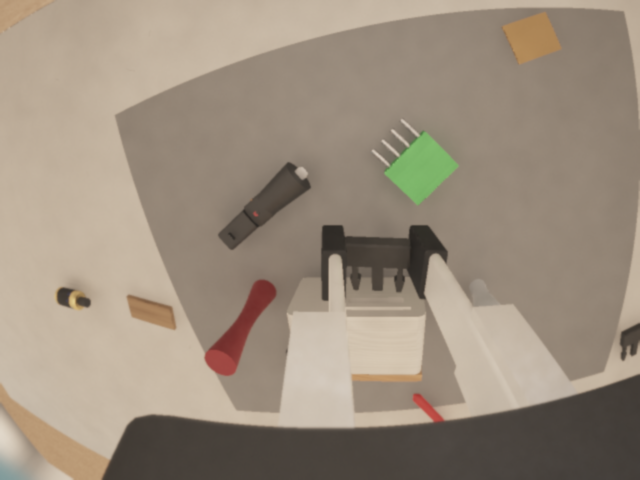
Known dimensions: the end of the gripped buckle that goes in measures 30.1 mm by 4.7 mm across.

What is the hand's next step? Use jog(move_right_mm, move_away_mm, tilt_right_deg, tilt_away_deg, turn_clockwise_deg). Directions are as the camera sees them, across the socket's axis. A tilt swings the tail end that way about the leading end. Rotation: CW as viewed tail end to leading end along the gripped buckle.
jog(-1.0, -1.9, -1, 18, -3)

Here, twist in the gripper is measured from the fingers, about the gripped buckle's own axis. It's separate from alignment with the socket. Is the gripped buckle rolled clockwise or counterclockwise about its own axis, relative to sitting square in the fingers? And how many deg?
clockwise, 11°

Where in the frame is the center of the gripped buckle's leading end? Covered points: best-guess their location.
(377, 288)

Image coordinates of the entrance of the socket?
(376, 300)

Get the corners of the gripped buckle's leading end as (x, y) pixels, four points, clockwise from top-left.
(354, 283), (401, 286), (401, 292), (353, 290)

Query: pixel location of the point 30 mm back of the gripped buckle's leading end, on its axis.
(377, 248)

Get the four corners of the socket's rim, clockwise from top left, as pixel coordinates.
(349, 297), (403, 297), (403, 303), (348, 303)

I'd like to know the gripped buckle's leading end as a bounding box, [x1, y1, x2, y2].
[353, 283, 401, 292]

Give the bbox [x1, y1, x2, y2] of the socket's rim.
[348, 297, 403, 303]

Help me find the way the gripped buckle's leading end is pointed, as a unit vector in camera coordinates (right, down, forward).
[0.11, 0.77, 0.63]

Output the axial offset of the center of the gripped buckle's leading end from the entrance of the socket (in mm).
6.9 mm

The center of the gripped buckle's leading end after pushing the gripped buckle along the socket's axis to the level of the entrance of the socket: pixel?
(377, 298)
